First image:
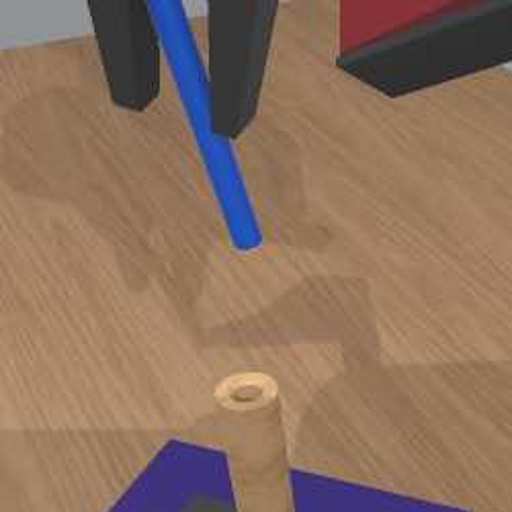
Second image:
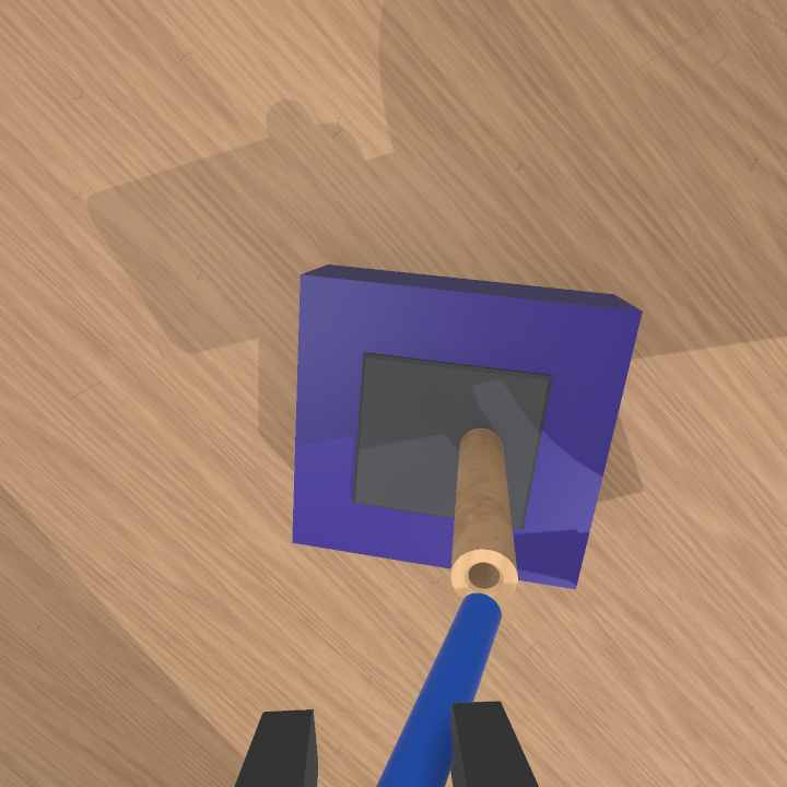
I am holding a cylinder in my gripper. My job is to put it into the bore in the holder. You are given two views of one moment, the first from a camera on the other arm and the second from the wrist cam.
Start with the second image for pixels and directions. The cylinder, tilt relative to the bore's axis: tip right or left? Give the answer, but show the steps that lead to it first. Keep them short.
Tip at (482, 608)
20 mm back along its center line: (431, 734)
If it were straight, that would be at (484, 758)
The difference has a component of 52.7 px left
At about 10.97 px/mm, that's 52.7 / 10.97 = 4.8 mm
Its rear end leans asin(4.8 / 20) = 14° that way, so its tip points right
Answer: right
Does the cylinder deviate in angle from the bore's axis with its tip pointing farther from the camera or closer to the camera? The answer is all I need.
farther
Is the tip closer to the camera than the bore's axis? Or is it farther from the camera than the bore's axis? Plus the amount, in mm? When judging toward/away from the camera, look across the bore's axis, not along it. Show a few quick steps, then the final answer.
The second image: tip at (482, 608), bore at (484, 577)
The first image: tip at (249, 245), bore at (246, 391)
Let g be the gap along the axis, d the offset away from the second image's camera, and s the offset to the right in the second image
s ≈ -0.3 mm
In the second image it looks 3.7 mm out along the axis: 0.6 g + 0.8 d = 3.7
In the first image it looks 24.6 mm out along the axis: 0.81 g - 0.54 d - 0.24 s = 24.6
Solving: g = 22.2 mm, d = -12.1 mm
Answer: closer, 12.1 mm
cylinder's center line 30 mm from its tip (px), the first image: (185, 62)
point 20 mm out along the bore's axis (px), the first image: (230, 293)
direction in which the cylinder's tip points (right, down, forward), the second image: [0.38, -0.23, 0.89]
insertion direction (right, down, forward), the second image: [0.15, -0.31, 0.94]
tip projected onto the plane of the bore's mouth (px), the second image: (480, 515)
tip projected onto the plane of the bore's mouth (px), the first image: (264, 352)
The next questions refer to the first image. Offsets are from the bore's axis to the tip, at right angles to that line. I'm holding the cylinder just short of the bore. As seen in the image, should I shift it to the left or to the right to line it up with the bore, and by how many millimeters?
To the left, 4.4 mm
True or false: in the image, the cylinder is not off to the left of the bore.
True
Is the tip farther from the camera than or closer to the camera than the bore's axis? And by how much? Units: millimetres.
farther, 11.3 mm
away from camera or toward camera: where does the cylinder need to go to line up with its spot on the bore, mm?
toward camera, 11.3 mm
